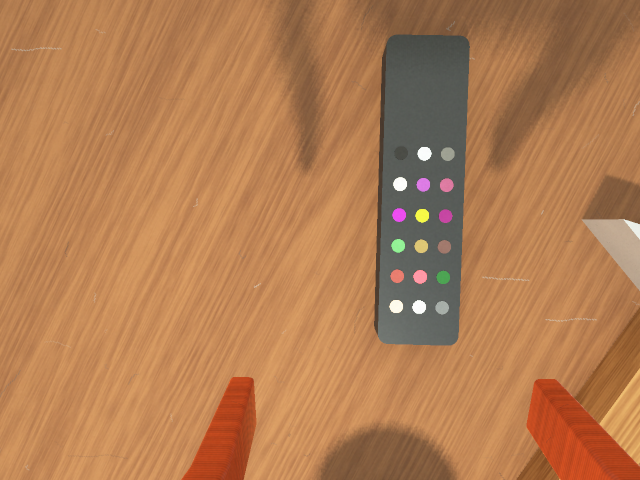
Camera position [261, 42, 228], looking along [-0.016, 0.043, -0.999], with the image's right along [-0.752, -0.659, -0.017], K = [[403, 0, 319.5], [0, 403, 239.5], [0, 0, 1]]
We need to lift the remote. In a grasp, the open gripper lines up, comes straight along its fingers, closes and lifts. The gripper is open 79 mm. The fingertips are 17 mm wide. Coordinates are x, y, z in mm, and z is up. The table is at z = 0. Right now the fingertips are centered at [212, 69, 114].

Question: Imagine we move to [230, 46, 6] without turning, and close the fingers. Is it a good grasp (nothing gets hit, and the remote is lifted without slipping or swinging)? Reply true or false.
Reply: false
